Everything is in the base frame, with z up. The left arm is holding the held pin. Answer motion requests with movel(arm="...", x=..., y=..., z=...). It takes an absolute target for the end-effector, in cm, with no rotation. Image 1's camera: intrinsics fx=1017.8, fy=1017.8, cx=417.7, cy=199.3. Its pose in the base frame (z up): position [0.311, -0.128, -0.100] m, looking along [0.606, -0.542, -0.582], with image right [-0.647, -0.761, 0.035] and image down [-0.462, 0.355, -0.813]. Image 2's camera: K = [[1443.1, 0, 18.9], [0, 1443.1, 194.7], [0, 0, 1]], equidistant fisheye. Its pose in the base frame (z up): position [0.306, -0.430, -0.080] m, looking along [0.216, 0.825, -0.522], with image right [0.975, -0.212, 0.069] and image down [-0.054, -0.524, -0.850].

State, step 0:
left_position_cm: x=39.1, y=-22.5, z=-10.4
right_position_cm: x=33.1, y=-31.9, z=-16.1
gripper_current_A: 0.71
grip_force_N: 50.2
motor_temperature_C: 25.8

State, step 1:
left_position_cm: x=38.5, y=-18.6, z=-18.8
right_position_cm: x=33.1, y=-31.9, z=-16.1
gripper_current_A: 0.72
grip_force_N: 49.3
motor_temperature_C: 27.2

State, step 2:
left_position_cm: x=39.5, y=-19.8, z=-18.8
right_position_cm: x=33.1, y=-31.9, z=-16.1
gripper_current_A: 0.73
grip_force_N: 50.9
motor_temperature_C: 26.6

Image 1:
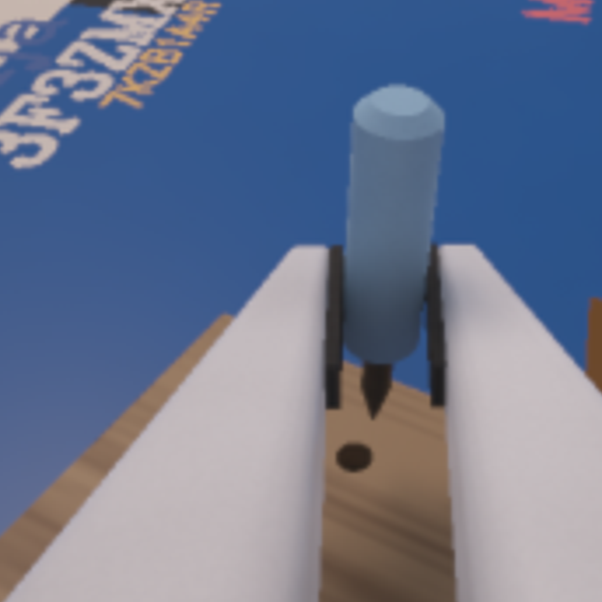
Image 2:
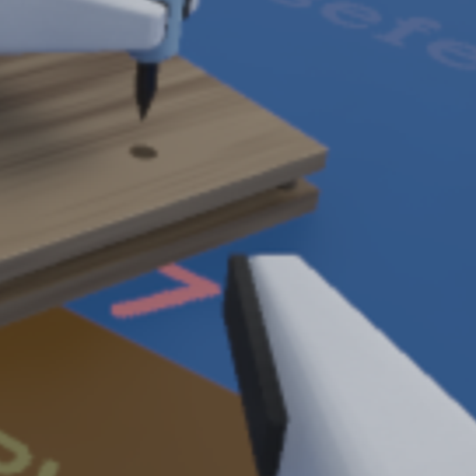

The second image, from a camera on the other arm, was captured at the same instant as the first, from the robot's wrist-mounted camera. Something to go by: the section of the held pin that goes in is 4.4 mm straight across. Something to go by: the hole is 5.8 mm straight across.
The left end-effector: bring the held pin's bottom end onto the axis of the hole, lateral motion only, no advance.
movel(arm="left", x=39.7, y=-19.6, z=-18.8)
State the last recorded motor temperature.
26.6 C
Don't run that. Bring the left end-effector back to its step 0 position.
movel(arm="left", x=39.1, y=-22.5, z=-10.4)
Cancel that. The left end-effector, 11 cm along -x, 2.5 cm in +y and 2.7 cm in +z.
movel(arm="left", x=28.5, y=-17.3, z=-16.1)
